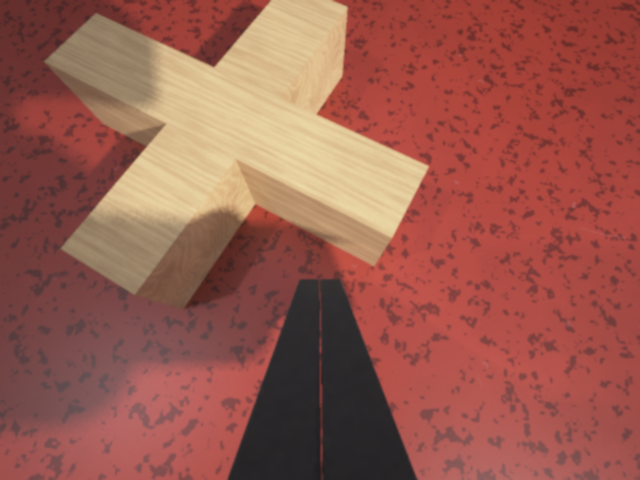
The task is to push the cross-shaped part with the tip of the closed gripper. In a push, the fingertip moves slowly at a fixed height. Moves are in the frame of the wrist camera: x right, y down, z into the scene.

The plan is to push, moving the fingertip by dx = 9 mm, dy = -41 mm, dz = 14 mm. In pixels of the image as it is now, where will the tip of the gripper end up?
(343, 185)

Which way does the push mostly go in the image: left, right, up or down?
up

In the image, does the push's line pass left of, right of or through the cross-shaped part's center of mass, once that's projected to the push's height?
Right of it

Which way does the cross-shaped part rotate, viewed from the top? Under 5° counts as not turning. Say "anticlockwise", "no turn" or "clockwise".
anticlockwise

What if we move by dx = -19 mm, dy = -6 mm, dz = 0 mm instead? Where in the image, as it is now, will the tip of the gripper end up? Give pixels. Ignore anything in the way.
(263, 281)

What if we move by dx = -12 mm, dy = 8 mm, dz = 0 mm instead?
(284, 322)

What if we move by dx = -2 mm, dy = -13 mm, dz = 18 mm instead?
(313, 257)
